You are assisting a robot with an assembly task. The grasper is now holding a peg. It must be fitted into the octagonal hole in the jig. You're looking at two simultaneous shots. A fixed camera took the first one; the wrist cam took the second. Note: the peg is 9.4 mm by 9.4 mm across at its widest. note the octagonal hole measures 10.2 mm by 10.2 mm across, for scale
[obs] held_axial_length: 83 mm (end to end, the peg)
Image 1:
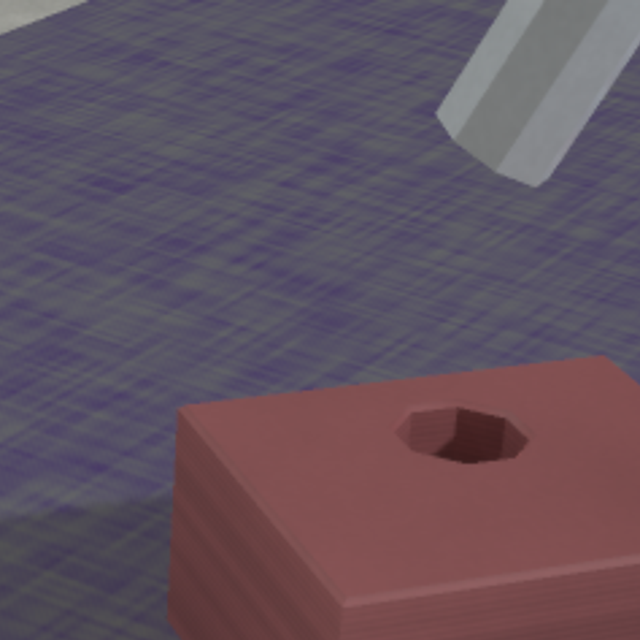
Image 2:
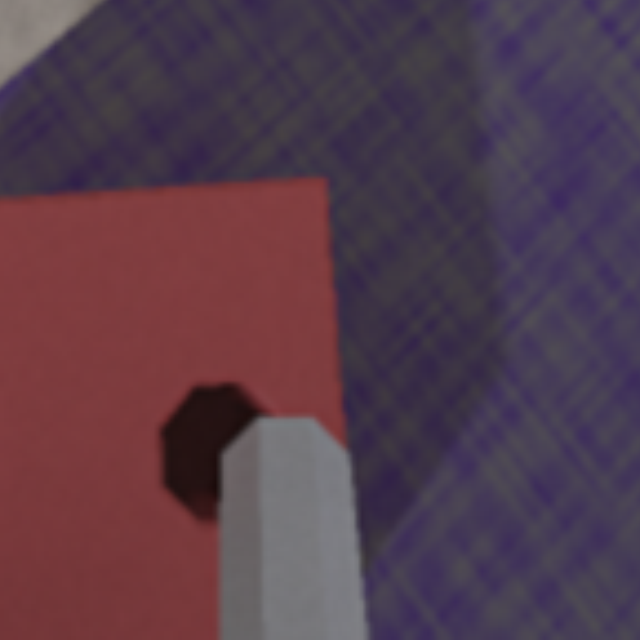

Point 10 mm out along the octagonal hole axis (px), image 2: (246, 465)
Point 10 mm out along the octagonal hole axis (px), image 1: (476, 316)
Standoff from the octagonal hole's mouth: 24 mm
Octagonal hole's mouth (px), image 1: (462, 430)
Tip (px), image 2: (285, 481)
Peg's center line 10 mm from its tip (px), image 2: (288, 564)
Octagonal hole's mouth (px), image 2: (222, 451)
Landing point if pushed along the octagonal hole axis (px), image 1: (458, 431)
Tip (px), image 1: (492, 146)

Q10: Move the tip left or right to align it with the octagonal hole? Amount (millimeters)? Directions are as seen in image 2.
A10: 0 mm

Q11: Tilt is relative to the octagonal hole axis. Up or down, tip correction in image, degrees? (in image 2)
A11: Down 23.7°

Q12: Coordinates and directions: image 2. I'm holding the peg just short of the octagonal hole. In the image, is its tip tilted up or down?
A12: Up
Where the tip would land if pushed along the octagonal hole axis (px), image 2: (222, 447)

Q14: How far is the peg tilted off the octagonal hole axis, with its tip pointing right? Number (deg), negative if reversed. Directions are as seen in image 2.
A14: 10.6

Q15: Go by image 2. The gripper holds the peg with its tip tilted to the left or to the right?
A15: The tip is tilted to the right.
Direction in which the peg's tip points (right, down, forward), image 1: [-0.48, 0.70, 0.52]

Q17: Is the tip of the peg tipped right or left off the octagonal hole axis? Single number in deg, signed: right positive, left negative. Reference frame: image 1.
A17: -26.3
